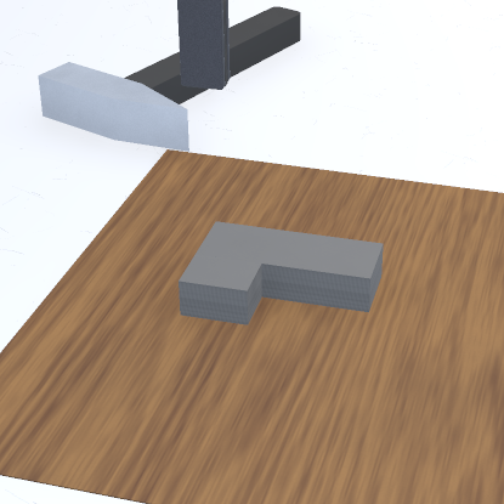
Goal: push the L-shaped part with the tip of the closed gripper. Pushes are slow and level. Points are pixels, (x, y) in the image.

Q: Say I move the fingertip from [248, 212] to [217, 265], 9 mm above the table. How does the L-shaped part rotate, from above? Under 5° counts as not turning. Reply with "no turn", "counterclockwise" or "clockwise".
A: counterclockwise
